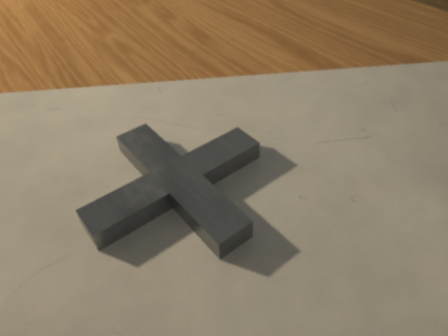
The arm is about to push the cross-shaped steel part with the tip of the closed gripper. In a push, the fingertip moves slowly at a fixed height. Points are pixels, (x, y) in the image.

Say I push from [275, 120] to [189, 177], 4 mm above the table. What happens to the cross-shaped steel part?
It slides along with almost no turn.
